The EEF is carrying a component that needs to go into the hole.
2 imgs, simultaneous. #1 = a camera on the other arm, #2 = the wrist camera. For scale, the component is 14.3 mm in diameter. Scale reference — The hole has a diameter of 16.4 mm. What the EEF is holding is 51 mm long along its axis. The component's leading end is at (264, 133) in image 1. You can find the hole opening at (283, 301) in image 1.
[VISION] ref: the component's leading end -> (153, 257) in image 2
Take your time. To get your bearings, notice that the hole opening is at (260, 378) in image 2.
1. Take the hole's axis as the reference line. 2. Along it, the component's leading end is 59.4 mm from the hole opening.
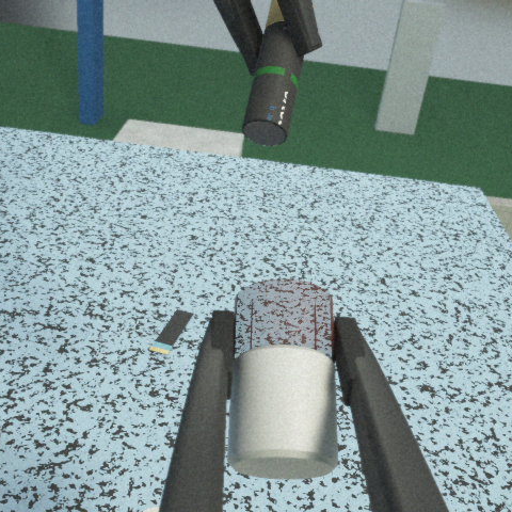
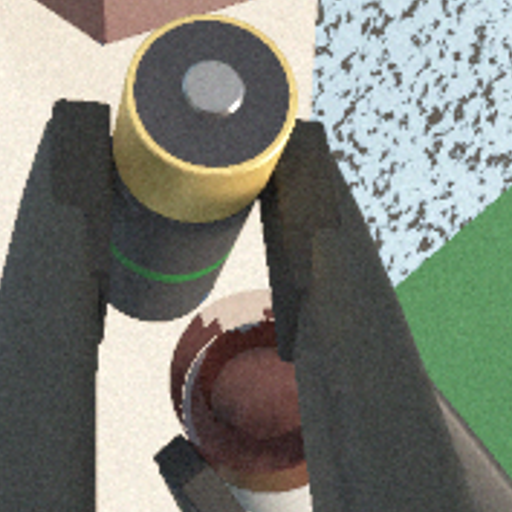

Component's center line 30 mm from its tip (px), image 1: (281, 54)
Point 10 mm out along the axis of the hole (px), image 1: (283, 267)
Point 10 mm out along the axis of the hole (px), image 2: (255, 361)
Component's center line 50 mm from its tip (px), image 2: (211, 92)
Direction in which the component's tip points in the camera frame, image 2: [-0.03, 0.40, 0.92]
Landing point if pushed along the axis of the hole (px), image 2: (205, 380)
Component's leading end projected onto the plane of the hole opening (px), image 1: (259, 308)
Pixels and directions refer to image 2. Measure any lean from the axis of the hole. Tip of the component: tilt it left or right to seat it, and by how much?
Right by 12.3°
